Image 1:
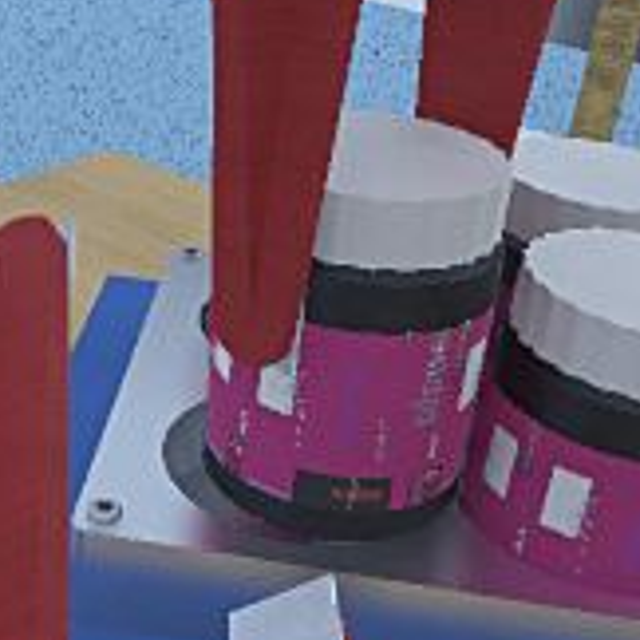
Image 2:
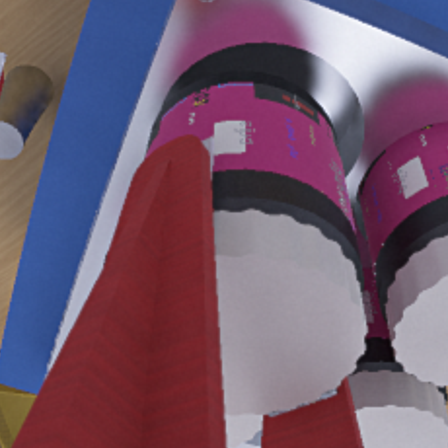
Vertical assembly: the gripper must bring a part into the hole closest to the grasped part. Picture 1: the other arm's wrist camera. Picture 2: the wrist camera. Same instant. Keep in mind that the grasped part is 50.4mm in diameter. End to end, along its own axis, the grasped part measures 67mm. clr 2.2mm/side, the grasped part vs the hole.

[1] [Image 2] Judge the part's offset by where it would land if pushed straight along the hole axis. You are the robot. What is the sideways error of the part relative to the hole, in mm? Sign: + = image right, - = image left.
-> -4.9 mm
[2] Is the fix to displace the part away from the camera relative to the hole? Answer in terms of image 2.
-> No
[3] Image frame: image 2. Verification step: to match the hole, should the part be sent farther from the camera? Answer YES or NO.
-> NO
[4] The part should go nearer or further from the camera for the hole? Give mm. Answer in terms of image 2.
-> Nearer, 4.6 mm.
